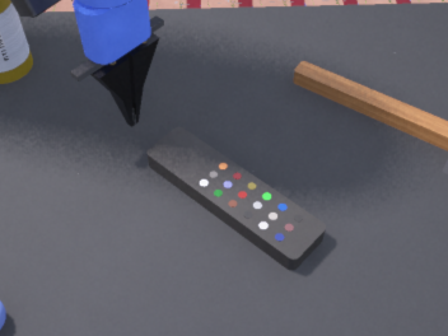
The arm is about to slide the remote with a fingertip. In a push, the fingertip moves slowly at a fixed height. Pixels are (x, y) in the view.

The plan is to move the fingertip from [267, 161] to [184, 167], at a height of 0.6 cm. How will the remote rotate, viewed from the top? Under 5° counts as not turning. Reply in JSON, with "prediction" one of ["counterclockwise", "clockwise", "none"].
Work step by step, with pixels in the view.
In the view, it goes mostly left.
The center of mass is at [231, 193].
The push's line passes above the center of mass.
Pushing left, above the center of mass, turns it counterclockwise.
Answer: {"prediction": "counterclockwise"}
